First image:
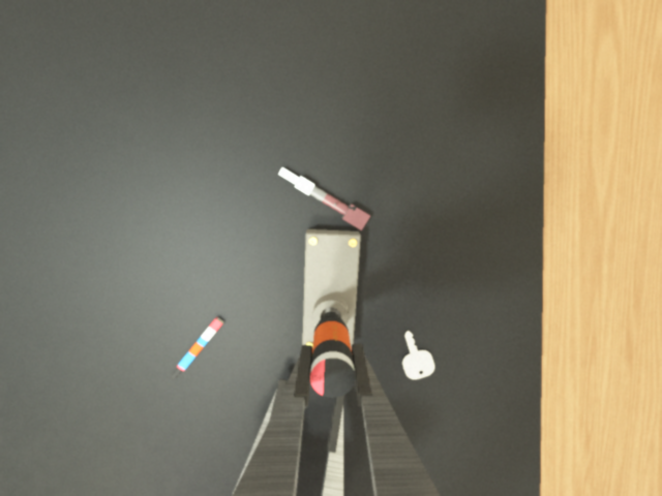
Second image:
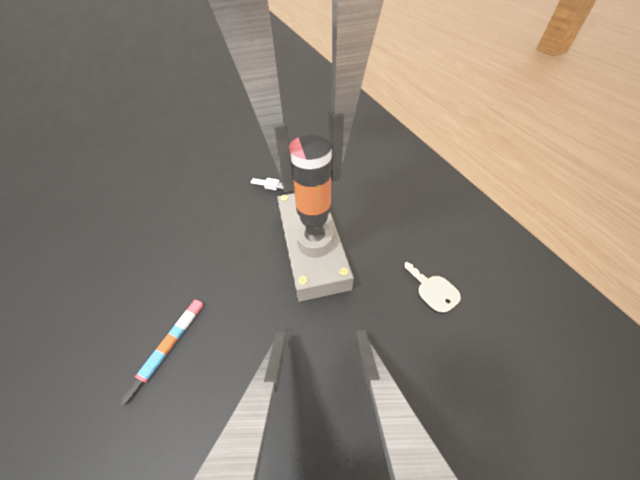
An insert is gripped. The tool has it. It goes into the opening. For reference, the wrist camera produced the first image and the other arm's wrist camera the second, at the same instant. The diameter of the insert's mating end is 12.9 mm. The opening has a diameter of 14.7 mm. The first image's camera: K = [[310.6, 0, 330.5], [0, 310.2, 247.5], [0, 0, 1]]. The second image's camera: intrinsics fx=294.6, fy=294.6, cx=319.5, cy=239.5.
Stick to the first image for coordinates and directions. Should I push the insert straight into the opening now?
Yes. It's lined up and straight, so push it straight in.
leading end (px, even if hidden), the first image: (330, 319)
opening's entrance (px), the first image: (330, 317)
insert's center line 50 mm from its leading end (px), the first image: (332, 359)
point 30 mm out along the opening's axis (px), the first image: (331, 338)
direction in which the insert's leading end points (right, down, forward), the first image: [-0.02, -0.22, 0.98]
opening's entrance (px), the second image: (314, 233)
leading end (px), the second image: (314, 229)
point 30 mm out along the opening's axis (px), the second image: (313, 202)
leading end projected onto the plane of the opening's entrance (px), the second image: (314, 232)
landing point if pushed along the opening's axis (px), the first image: (330, 316)
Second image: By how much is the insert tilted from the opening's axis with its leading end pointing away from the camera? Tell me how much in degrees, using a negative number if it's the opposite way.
0
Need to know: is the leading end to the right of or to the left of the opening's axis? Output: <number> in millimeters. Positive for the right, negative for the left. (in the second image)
-0.1
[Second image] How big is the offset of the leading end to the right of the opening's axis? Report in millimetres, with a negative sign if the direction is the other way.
-0.1
